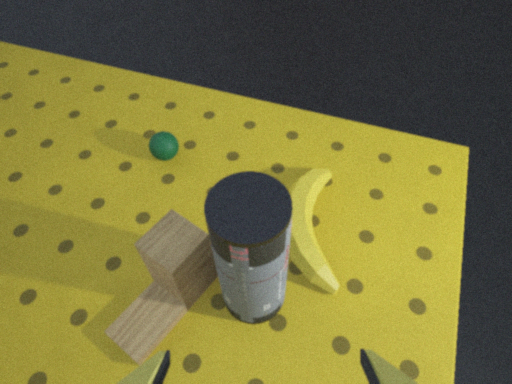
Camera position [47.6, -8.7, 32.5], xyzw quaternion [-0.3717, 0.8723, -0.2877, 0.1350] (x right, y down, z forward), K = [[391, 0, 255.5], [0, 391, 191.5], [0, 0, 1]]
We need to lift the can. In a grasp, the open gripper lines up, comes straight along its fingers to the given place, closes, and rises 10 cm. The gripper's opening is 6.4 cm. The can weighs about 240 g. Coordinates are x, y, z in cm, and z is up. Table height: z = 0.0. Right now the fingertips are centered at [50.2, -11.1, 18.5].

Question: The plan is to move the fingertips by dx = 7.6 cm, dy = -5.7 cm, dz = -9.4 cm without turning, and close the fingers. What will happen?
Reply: It's held firmly, and lifts cleanly.
